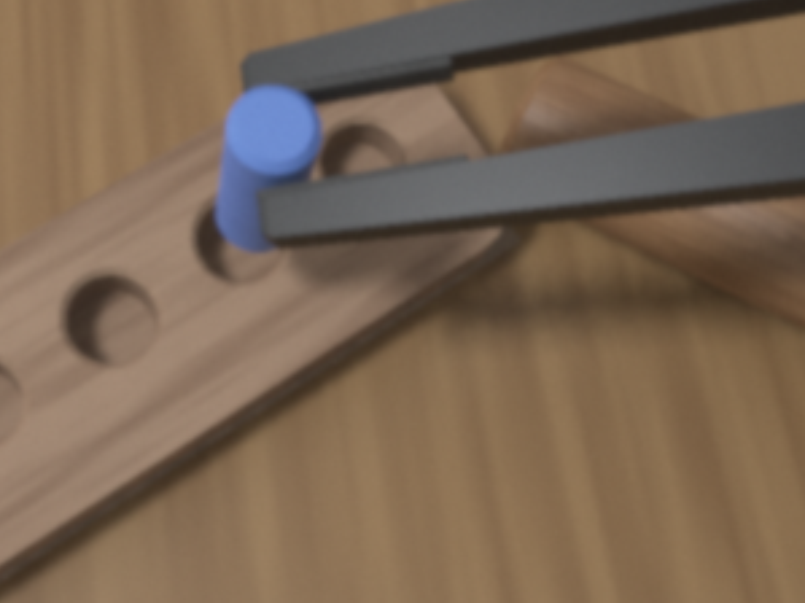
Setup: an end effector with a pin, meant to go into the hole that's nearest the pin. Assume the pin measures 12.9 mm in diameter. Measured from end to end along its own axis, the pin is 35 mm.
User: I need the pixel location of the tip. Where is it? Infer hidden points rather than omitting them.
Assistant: [257, 215]

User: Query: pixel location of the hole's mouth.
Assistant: [241, 237]

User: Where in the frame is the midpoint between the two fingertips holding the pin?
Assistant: [253, 152]

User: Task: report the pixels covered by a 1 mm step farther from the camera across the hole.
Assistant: 5.8

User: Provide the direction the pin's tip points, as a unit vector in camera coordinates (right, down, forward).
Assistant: [-0.09, 0.37, 0.92]

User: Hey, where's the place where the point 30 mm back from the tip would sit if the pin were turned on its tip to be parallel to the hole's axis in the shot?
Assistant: [280, 147]

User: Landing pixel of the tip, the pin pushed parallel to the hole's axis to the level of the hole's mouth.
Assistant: [244, 256]

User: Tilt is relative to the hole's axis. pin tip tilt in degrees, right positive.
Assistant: 3

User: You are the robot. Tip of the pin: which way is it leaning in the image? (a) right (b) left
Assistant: a

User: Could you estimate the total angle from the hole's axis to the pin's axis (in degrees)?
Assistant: 3 degrees
